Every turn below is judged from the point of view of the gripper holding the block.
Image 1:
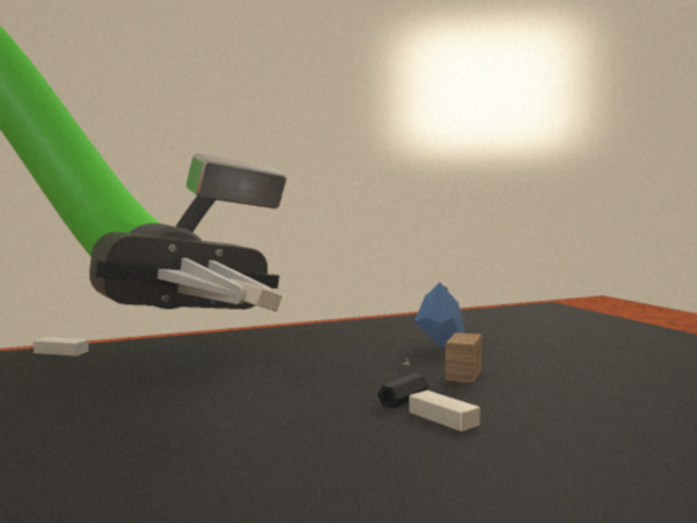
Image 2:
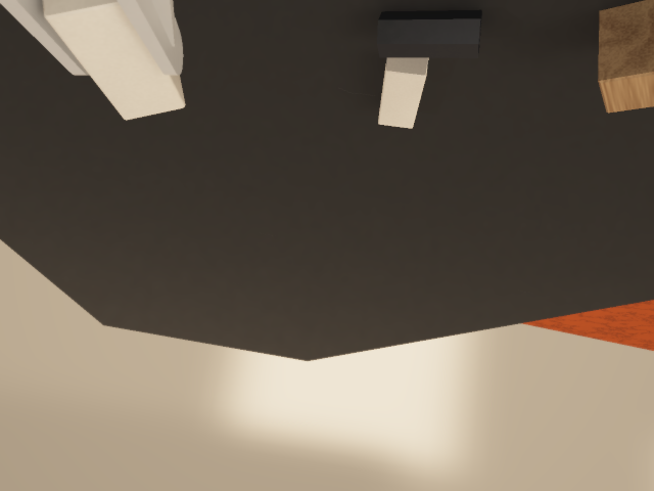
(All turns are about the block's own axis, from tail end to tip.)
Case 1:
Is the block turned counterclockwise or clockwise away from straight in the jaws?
counterclockwise
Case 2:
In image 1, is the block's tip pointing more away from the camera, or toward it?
toward
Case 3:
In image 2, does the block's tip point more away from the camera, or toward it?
away
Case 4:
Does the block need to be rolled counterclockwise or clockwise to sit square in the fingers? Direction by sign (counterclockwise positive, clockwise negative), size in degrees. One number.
-13
